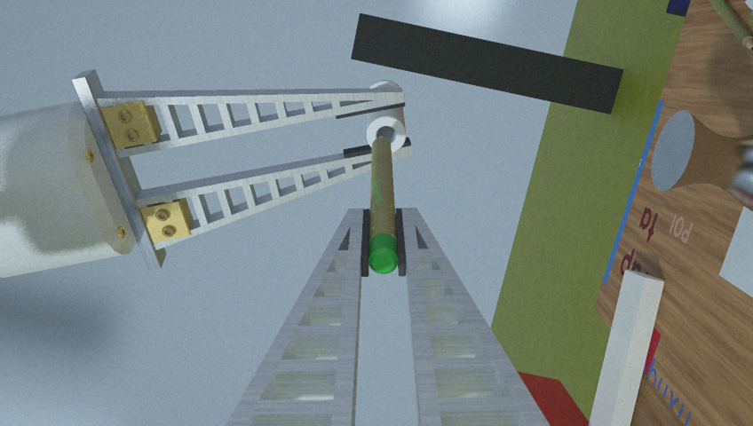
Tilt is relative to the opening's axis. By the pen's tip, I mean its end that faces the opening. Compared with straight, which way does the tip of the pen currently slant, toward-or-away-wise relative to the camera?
Away from the camera
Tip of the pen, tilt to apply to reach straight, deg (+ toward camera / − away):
4°
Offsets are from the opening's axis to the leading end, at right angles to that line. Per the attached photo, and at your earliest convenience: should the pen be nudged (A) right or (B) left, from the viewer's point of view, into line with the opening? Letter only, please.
A
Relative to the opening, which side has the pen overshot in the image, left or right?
Left
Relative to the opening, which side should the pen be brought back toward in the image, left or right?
Right
